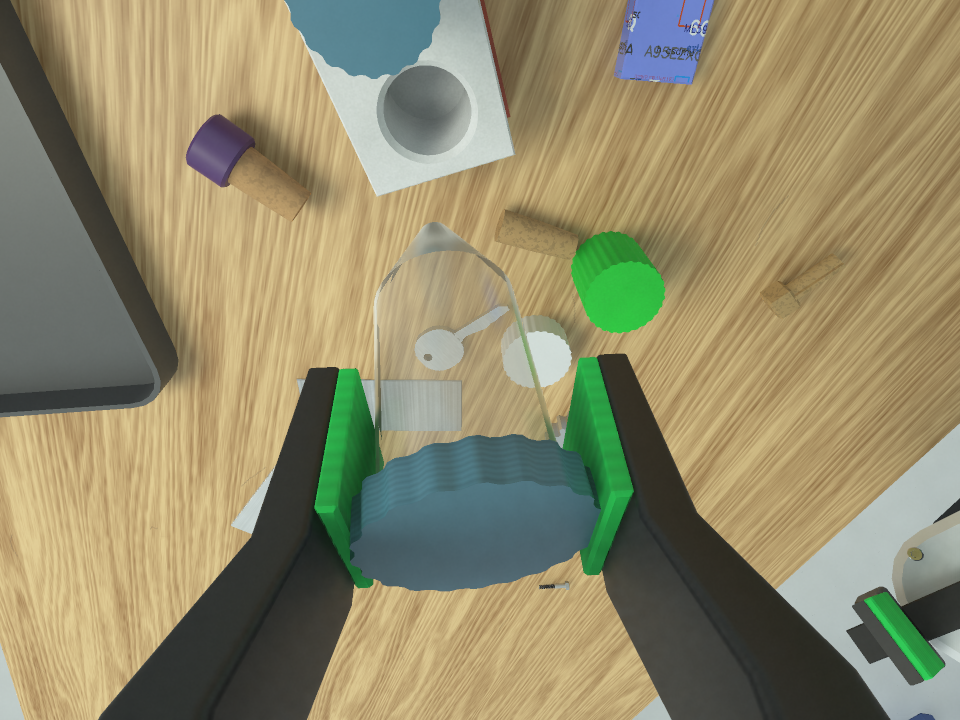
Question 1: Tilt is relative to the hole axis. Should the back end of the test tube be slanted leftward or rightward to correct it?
It should be slanted leftward.
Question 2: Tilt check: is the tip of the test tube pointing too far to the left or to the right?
left
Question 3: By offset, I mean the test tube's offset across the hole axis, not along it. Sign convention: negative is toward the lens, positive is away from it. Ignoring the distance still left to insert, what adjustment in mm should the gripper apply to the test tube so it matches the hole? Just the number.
4.0
